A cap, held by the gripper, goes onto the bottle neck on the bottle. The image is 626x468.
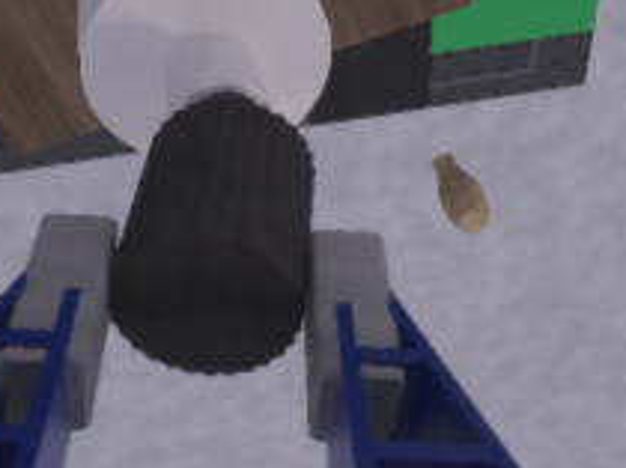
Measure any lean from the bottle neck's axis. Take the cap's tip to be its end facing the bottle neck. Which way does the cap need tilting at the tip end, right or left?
Left
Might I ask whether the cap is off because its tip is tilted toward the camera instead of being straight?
No
